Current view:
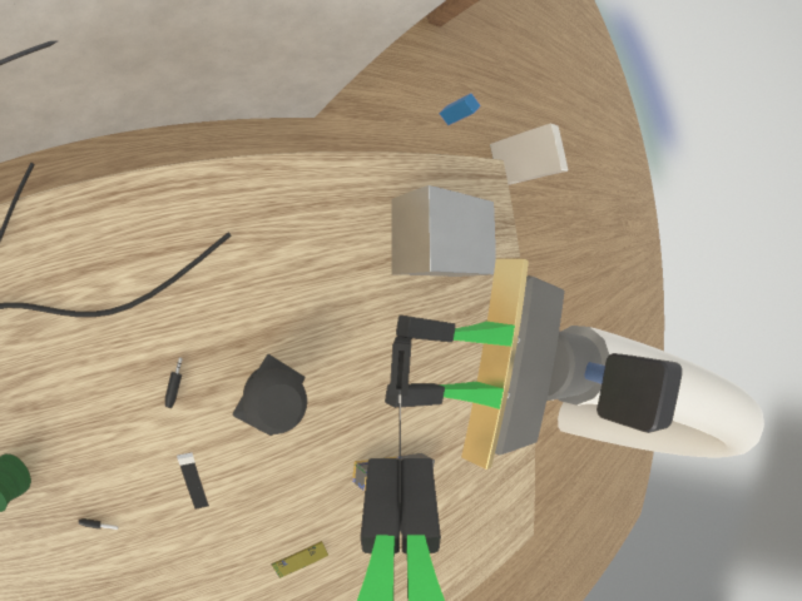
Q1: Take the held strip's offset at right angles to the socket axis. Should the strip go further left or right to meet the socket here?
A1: left
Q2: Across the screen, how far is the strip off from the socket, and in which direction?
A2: 2.2 mm to the right
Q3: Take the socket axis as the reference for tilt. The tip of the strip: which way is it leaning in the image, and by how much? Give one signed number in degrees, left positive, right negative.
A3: 4.6°
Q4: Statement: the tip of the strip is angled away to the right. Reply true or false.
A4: false
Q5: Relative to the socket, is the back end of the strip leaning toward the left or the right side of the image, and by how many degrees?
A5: Toward the right side, 4.6 degrees
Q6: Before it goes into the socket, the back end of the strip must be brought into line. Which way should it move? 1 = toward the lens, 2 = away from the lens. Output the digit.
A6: 1
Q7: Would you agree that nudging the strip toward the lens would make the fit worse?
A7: No
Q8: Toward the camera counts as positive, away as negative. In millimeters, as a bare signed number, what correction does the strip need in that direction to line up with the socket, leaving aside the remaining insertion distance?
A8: 14.3
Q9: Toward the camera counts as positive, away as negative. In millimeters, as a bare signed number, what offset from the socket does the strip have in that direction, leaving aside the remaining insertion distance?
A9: -14.3
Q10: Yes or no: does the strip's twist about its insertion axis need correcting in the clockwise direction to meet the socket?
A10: Yes
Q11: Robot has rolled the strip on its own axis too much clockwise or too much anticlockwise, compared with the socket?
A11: anticlockwise
